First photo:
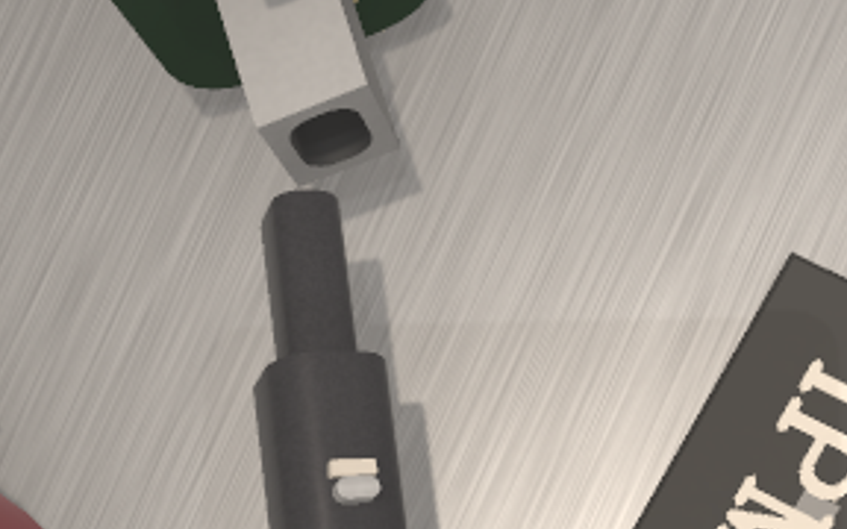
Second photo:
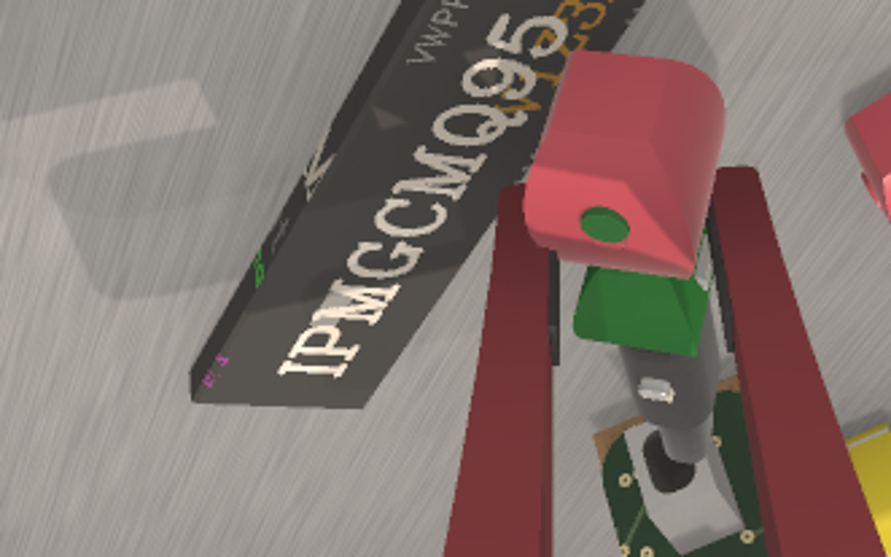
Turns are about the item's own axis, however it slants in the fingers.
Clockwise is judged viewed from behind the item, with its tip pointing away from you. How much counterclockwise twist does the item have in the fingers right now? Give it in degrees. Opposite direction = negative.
-17.1

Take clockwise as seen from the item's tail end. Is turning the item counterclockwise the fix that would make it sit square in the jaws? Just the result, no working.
yes

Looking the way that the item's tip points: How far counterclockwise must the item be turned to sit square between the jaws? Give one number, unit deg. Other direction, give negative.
17.1

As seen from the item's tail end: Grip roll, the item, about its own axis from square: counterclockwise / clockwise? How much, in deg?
17.1° clockwise
